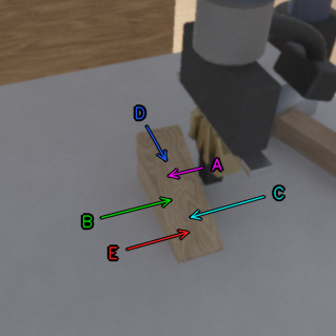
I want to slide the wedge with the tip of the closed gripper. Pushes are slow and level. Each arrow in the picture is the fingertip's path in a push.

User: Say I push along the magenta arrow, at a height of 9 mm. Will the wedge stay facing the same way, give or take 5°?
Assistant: No
